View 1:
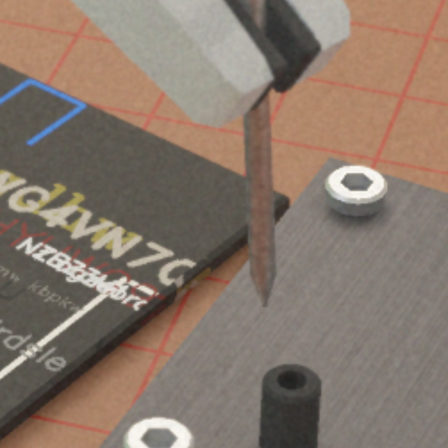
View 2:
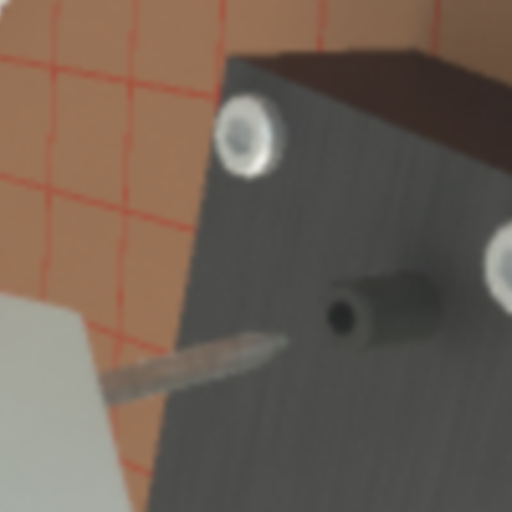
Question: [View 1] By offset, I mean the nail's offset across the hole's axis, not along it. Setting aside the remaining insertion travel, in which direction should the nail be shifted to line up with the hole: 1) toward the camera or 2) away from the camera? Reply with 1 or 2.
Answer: 1
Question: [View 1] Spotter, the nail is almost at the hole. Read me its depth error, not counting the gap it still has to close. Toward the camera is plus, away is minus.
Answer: -0.7 mm
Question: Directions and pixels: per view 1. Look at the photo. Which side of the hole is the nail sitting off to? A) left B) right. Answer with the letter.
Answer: A
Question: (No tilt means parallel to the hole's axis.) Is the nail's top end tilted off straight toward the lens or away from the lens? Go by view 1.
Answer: Away from the lens, 4 degrees.
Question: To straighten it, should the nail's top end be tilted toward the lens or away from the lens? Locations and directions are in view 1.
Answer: Toward the lens, 4 degrees.
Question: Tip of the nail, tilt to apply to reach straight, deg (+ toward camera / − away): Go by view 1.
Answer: -4°
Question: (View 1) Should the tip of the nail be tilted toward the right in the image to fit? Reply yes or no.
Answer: no
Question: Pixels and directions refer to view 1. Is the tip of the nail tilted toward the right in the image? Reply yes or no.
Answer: yes
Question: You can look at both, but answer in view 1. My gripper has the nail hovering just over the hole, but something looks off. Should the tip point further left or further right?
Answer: Further left.
